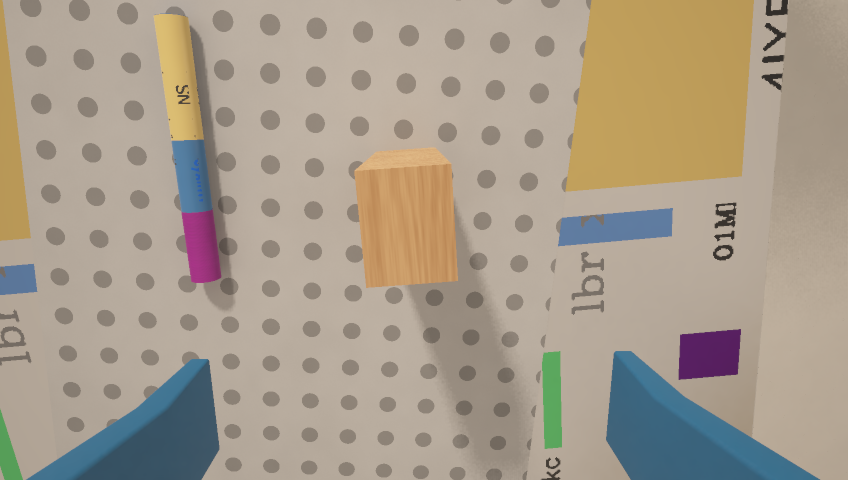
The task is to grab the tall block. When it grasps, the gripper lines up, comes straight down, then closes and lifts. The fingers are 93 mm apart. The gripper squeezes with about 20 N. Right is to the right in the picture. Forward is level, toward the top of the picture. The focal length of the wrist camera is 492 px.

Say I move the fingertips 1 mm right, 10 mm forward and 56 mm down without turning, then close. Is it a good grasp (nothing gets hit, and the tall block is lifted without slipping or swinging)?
No.

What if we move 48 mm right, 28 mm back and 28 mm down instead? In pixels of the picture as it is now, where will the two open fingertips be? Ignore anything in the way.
(418, 434) and (720, 427)
